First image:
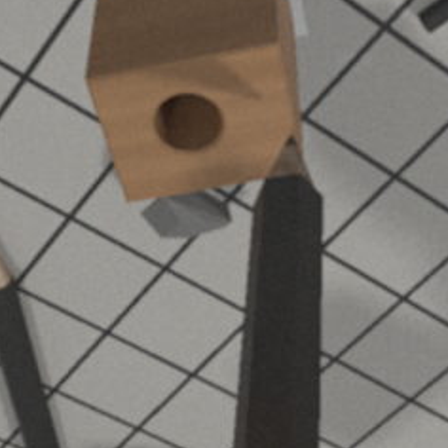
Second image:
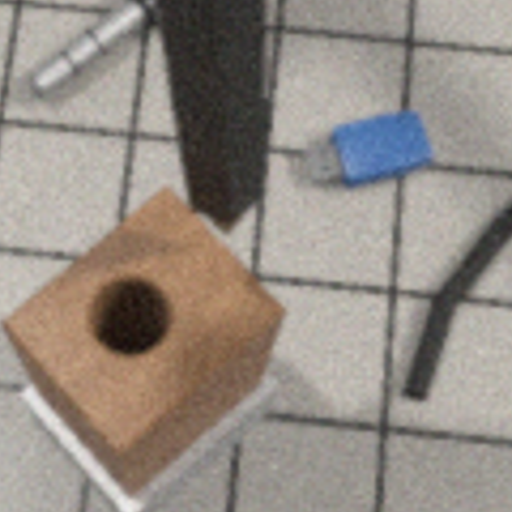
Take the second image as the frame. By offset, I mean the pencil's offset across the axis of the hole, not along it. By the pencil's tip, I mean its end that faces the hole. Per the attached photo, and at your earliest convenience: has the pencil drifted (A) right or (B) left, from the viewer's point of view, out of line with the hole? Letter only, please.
A
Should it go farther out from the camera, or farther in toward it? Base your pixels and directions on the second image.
Farther in toward the camera, 10.3 mm.
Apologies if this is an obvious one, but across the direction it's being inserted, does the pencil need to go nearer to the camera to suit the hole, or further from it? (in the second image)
nearer
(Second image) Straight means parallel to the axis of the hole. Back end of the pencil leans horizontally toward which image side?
Left
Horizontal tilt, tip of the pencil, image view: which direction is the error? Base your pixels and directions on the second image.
Right
